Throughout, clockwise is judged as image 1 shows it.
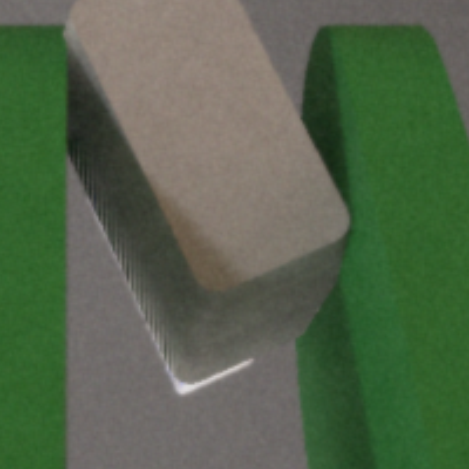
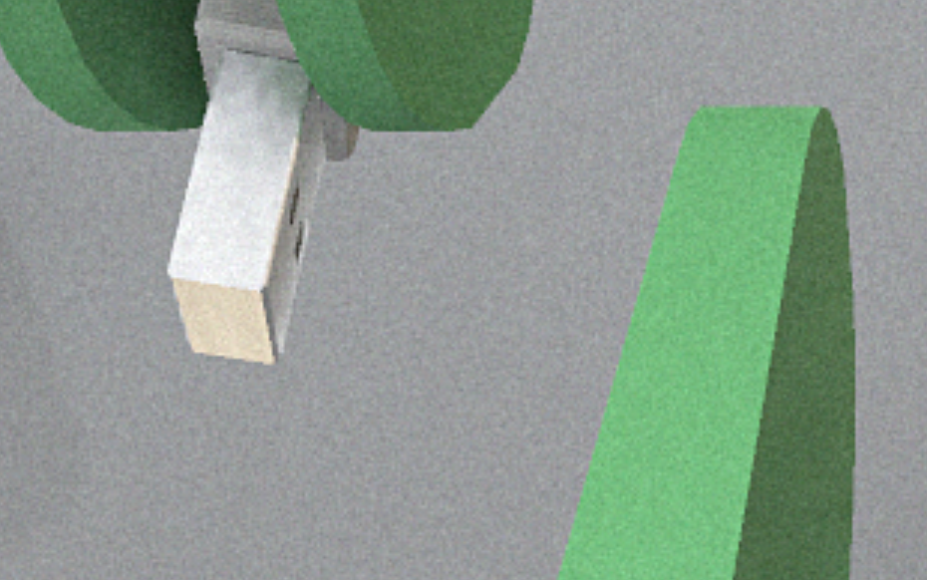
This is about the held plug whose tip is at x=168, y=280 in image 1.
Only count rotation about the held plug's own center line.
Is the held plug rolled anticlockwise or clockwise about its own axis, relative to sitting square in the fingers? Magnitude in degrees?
24° anticlockwise

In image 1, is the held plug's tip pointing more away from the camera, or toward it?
away

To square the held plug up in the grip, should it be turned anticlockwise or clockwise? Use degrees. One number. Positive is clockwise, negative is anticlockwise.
24
